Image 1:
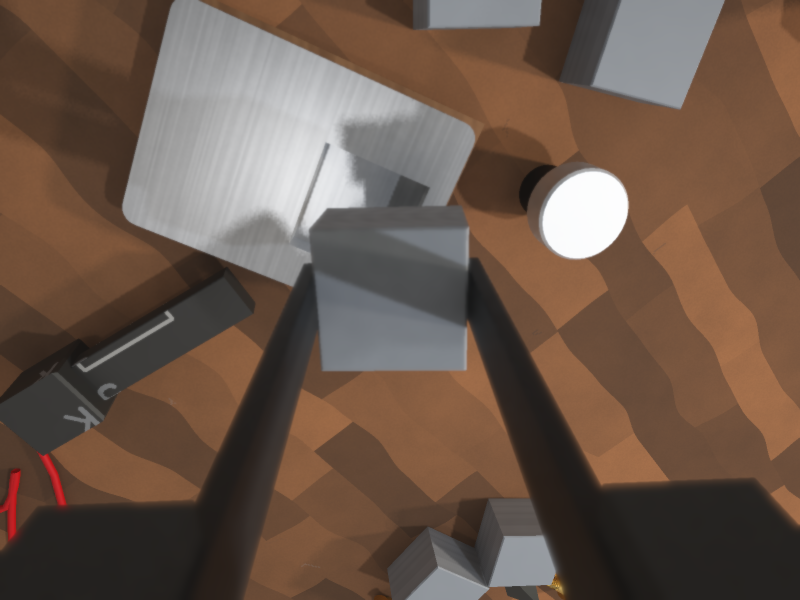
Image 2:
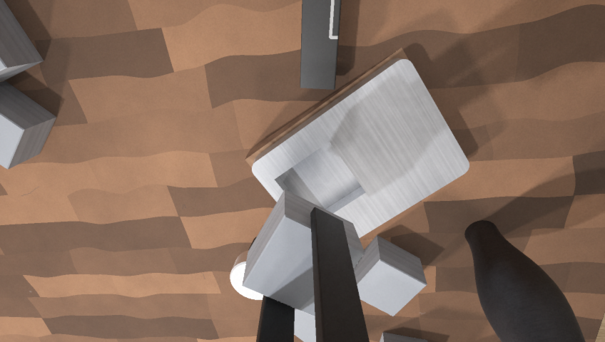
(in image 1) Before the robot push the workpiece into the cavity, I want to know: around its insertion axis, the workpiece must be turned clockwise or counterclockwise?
Clockwise
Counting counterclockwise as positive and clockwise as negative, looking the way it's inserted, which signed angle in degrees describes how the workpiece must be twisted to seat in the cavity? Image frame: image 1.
-25°
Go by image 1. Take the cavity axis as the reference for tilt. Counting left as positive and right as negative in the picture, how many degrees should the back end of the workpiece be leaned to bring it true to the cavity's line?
-2°
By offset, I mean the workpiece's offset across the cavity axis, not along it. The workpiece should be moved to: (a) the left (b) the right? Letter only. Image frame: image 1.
a
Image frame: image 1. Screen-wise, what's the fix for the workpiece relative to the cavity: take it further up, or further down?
Take it further up on the screen.
